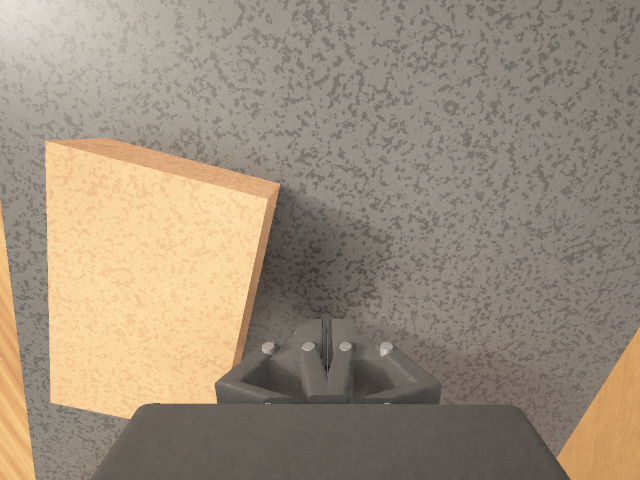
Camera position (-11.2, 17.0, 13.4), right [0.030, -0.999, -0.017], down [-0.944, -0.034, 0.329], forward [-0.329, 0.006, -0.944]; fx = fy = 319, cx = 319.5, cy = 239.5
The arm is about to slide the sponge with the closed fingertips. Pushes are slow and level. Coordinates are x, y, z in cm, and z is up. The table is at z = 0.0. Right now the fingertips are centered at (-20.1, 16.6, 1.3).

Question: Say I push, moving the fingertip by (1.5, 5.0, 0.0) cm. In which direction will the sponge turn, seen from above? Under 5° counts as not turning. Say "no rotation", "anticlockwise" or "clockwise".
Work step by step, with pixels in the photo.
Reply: The push goes from (327, 338) to (212, 306).
In the photo, it goes mostly left.
The center of mass is at (164, 293). Projected to the push's height, it's at (167, 290).
The push's line passes through the center of mass.
Pushing left, through the center of mass, slides it with almost no turn.
Answer: no rotation

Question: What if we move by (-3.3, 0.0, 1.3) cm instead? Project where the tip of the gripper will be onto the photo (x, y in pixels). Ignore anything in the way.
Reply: (324, 420)
